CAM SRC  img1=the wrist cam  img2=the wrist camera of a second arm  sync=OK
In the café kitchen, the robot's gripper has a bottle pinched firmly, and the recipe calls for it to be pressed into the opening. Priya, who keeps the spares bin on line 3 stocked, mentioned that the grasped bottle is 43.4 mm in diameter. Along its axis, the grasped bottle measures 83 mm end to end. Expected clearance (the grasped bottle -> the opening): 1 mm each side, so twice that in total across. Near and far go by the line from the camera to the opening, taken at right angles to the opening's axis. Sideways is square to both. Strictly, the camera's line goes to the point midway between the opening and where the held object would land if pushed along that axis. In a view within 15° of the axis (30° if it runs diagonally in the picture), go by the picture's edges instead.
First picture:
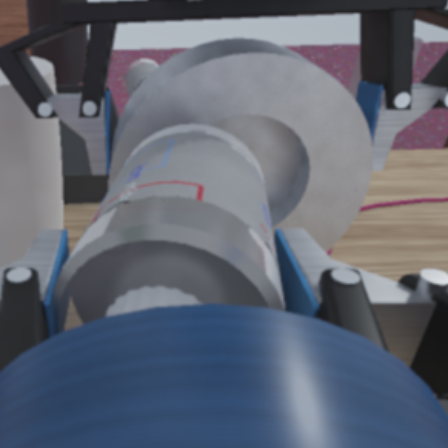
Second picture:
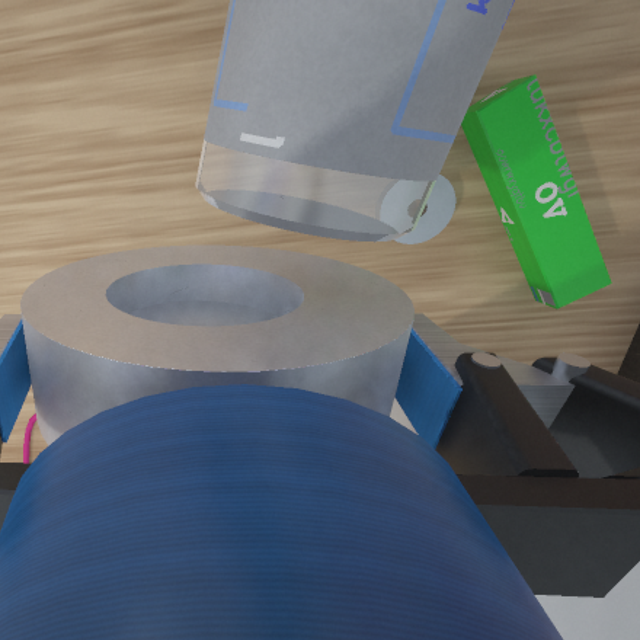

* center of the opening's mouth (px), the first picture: (239,181)
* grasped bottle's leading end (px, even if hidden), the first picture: (189,193)
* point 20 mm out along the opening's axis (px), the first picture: (251,207)
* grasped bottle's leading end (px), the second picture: (296,211)
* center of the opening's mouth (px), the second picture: (202,289)
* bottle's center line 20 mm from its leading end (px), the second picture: (329,103)
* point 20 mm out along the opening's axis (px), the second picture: (205,200)
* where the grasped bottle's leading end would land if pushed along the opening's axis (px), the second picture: (287,294)
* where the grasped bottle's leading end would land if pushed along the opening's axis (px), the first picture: (184,170)

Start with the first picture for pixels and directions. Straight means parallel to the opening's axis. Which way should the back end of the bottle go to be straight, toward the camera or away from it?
Away from the camera, by 7°.

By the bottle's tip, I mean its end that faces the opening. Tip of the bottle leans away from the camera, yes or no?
Yes

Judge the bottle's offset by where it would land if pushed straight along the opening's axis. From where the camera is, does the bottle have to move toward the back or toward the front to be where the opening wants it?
back

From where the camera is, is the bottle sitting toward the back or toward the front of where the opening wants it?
front

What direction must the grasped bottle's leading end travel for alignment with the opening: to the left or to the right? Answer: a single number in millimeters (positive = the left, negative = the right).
-15.9

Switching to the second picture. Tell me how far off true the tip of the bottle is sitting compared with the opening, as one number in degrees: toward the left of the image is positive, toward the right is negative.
10°

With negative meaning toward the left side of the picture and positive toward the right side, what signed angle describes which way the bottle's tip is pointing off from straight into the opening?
-10°
